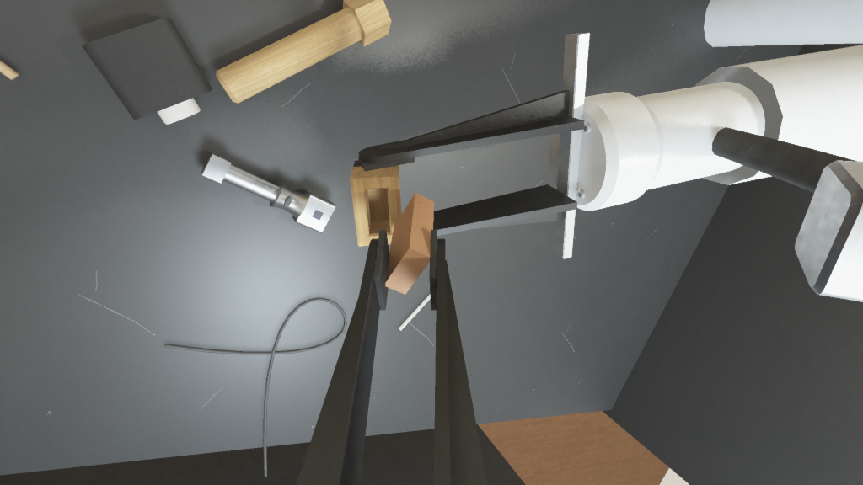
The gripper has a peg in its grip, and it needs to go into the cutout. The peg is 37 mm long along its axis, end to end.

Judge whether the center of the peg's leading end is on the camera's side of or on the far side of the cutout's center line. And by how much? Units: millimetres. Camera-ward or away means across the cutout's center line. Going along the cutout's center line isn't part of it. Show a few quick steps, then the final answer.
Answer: Leading end at (413, 214), cutout at (377, 212)
Gap along the axis ≈ 2.2 mm
Pushed straight in, it lands at (413, 212)
Its miss has a component of 1.3 px away from the camera
Scale that way ≈ 2.17 px/mm
Offset = 1.3 / 2.17 = 0.6 mm
Final answer: Far side, 0.6 mm
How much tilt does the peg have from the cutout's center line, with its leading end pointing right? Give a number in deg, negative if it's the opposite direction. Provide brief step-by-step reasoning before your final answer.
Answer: Leading end at (413, 214)
30 mm back along its center line: (408, 259)
If it were straight, that would be at (417, 248)
The difference has a component of 9.6 px left
At about 2.79 px/mm, that's 9.6 / 2.79 = 3.4 mm
Its back end leans asin(3.4 / 30) = 7° that way, so its leading end points right
Final answer: 7
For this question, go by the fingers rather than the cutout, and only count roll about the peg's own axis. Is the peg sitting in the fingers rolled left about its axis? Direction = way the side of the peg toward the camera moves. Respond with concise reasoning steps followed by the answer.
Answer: Across its leading end, its midline runs from (404, 210) to (422, 219)
Square in the fingers, that would run from (402, 214) to (423, 214)
So it's rolled about 31° right
Final answer: No
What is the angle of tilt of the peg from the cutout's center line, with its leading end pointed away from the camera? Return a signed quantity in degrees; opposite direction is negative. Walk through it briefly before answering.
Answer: If it were straight, the peg would be seen about 23° from end-on
It's seen about 33° from end-on
Its back end leans 33 - 23 = 10° away from the camera, so its leading end points towards the camera
Final answer: -10
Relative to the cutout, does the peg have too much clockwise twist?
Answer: Yes.
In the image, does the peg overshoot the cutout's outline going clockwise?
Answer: Yes.
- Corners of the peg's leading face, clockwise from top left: (415, 192), (434, 201), (411, 235), (393, 227)
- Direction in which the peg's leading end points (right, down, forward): [0.02, -0.60, 0.80]
